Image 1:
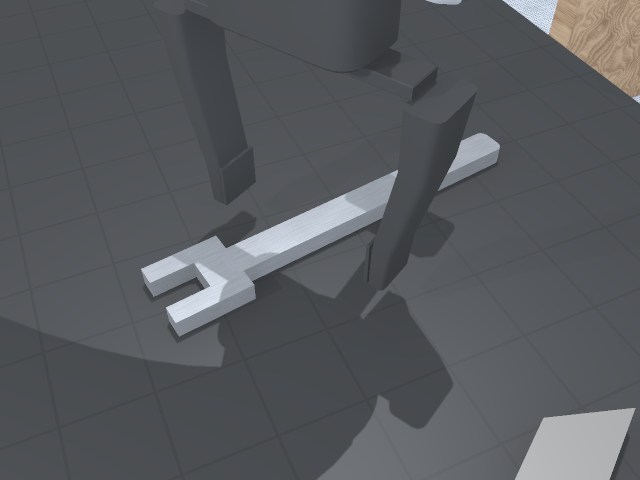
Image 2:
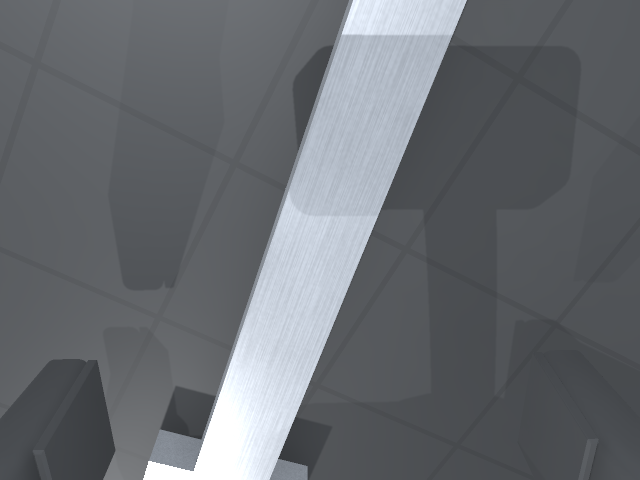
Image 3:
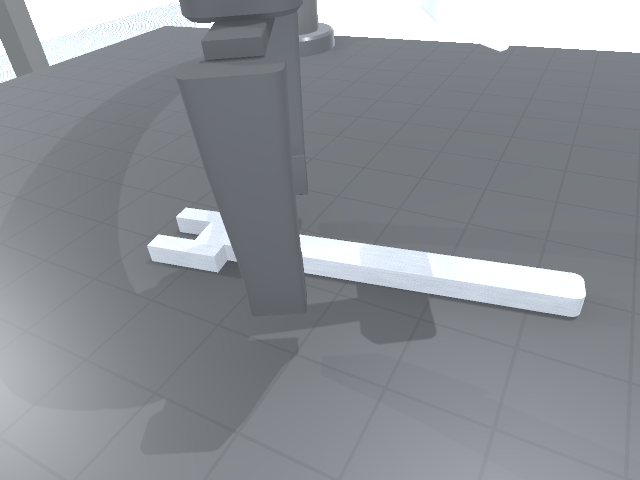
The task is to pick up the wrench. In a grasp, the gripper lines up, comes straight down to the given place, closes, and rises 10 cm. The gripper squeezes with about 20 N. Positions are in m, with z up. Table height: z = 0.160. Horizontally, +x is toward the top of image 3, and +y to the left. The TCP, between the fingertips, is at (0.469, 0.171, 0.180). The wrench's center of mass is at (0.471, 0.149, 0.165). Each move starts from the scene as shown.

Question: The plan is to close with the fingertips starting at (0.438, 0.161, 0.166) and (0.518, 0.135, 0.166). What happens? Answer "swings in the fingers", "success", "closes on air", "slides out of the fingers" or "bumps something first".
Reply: success

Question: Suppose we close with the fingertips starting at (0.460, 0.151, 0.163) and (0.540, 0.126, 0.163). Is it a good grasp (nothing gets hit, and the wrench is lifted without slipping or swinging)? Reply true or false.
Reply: true

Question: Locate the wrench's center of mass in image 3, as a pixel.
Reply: (330, 257)

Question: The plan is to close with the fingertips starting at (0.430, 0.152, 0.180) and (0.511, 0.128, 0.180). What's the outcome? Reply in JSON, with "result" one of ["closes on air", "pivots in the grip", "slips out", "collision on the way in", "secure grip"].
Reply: {"result": "closes on air"}

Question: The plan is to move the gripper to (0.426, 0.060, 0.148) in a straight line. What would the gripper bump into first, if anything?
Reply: The table

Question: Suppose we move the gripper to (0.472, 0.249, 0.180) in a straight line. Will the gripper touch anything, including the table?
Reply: No

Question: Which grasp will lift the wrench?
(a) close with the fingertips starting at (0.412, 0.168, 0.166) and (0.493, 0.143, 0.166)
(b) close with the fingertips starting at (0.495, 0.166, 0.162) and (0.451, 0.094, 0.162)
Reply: (a)

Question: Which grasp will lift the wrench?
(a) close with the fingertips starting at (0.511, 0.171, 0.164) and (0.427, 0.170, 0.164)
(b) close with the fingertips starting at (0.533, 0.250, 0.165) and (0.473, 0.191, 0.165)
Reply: (a)

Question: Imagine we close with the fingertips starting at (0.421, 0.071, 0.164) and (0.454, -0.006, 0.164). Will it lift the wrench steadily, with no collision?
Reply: No.

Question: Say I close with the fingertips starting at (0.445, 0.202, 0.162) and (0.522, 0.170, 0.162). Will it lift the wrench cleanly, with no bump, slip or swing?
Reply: Yes

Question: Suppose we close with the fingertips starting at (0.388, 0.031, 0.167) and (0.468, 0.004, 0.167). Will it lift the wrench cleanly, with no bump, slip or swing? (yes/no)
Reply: no

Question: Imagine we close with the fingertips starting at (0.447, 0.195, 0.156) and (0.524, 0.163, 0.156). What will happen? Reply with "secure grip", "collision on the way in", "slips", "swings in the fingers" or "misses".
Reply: collision on the way in

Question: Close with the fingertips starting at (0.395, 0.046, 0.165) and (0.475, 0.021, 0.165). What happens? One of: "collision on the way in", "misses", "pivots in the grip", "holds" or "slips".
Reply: pivots in the grip
